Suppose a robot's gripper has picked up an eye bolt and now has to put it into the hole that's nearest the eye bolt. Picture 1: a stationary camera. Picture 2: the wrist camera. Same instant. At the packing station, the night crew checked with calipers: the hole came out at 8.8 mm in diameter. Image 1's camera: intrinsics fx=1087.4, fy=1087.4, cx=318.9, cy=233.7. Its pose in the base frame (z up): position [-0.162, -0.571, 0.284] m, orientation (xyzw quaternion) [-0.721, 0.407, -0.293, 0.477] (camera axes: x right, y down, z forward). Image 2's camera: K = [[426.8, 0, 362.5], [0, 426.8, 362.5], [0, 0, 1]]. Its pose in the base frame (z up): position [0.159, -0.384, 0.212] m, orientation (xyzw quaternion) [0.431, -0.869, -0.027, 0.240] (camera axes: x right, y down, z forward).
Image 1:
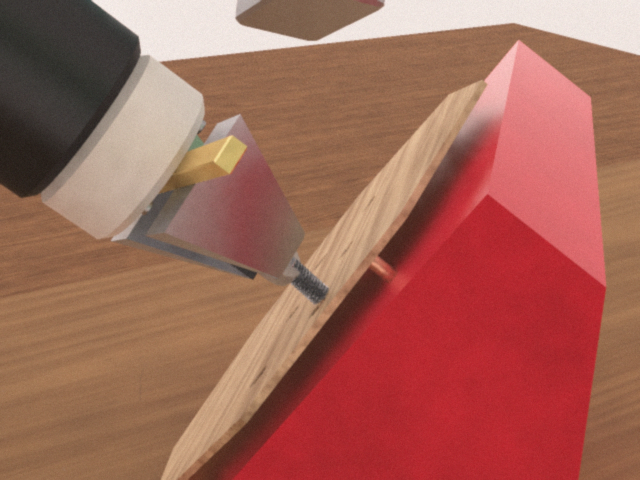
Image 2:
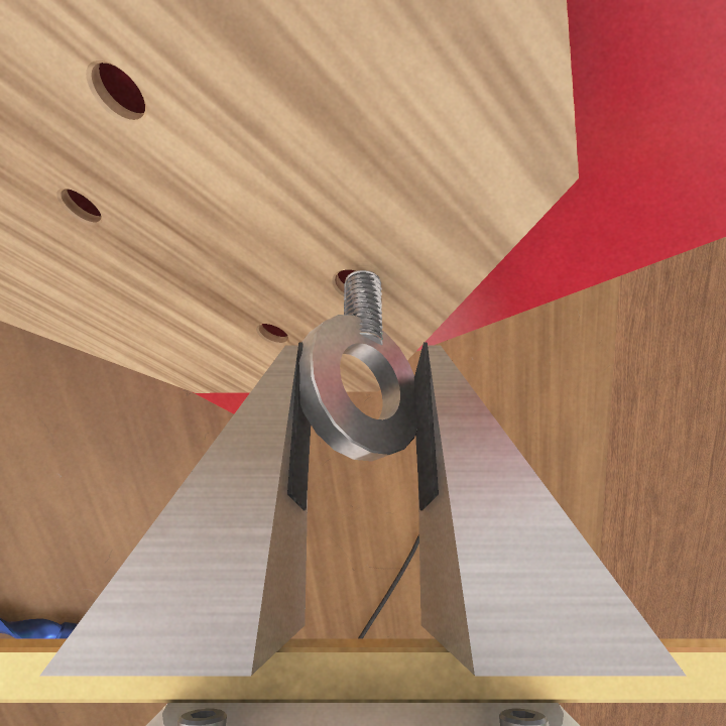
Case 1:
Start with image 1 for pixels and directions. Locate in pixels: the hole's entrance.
(317, 307)
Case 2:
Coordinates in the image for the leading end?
(321, 296)
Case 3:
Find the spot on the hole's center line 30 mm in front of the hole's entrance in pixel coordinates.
(247, 254)
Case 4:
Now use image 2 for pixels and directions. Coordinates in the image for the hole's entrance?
(353, 285)
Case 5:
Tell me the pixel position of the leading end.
(362, 282)
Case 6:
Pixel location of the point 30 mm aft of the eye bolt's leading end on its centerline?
(362, 409)
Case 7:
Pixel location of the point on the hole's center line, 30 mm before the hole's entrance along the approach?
(311, 402)
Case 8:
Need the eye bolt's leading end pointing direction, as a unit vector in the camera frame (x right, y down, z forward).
[0.00, -0.85, 0.53]
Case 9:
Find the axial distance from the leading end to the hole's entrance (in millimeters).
1.4 mm
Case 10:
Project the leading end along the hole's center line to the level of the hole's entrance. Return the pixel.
(364, 277)
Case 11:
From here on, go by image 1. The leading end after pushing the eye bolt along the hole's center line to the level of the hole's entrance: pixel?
(324, 298)
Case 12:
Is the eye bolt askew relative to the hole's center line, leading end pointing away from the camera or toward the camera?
Away
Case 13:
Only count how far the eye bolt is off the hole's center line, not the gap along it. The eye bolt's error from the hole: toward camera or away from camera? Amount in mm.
Toward camera, 1.6 mm.
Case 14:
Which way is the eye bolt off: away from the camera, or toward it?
toward
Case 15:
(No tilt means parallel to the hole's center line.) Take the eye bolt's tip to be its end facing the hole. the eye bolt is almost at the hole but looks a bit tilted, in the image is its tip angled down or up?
its tip is angled down.
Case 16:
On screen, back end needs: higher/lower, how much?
Lower, 4°
